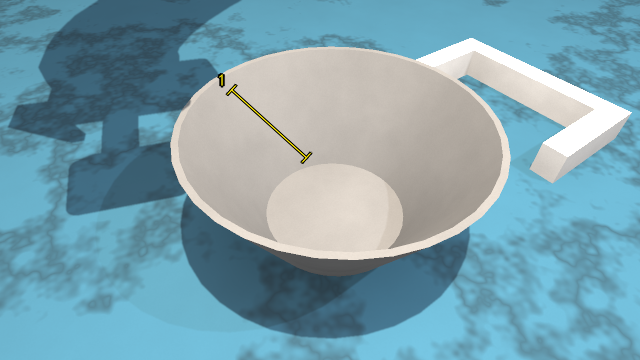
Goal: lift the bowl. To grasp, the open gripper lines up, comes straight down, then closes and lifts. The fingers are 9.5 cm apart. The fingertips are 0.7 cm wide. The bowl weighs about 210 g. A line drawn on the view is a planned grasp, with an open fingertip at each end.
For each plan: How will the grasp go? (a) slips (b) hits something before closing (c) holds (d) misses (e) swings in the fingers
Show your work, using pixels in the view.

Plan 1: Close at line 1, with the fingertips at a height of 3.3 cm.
Open fingertips: (231, 89) and (306, 157)
Way in: clear.
The fingers overlap it by 3.9 cm from their tips.
Width at the pads: 2.4 cm
Once gripped, the pads press on it about 15° from head-on.
Weight: about 210 g
Center of mass: (336, 178), 7.2 cm horizontally from the middle of where it's gripped
That's more twist than the pads can resist.
Answer: e
